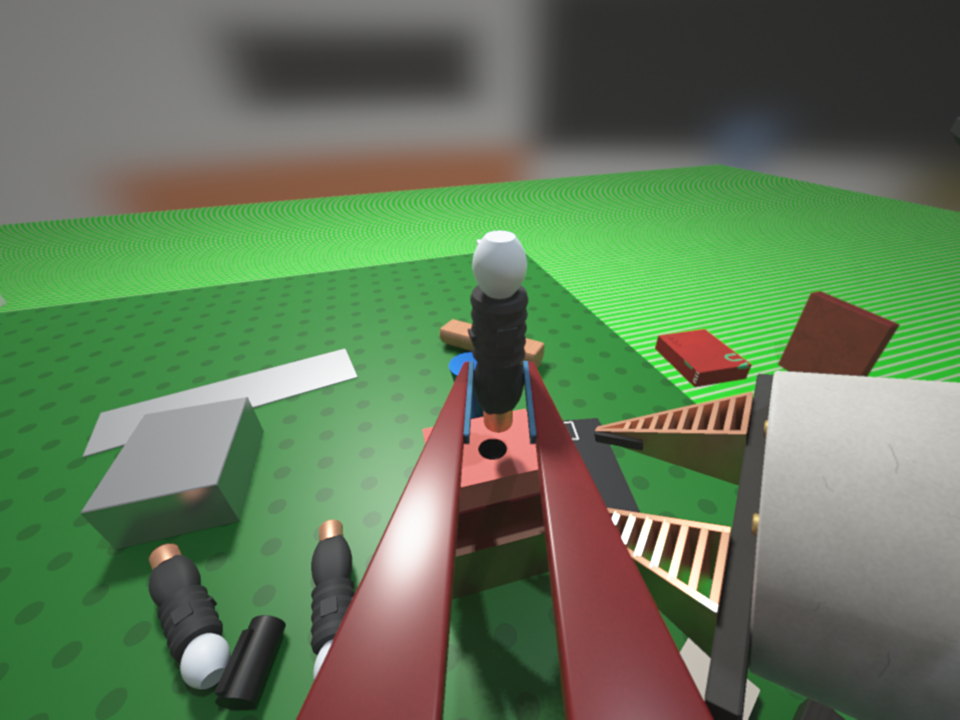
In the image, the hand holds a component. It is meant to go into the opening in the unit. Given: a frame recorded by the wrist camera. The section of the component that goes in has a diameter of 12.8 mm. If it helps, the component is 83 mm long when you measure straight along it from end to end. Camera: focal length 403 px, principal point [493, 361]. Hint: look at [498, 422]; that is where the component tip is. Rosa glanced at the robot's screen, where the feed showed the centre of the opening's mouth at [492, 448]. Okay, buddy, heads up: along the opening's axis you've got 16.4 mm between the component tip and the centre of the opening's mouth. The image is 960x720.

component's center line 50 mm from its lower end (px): [499, 325]
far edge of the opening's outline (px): [492, 438]
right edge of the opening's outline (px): [507, 448]
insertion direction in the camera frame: [0.02, 0.82, 0.57]
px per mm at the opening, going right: 2.2
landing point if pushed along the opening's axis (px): [498, 448]
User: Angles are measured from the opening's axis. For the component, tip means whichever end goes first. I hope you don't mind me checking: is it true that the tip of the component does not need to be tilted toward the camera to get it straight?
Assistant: No
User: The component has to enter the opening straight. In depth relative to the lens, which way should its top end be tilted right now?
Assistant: Away from the lens
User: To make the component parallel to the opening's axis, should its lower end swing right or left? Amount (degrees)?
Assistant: right, 1°
